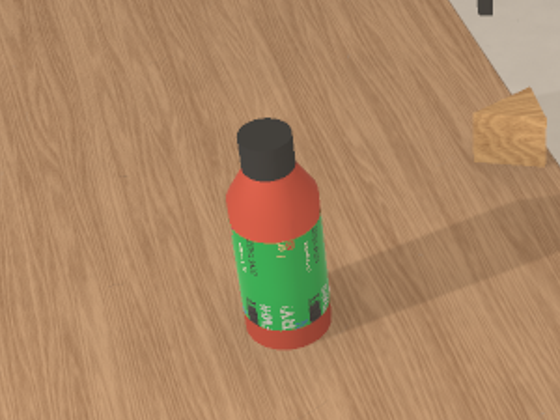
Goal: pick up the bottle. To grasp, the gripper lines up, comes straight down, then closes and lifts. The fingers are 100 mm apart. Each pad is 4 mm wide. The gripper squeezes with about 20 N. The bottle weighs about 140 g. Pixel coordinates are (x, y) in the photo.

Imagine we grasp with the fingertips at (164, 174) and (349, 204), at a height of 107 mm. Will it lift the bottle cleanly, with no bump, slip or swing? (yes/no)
no
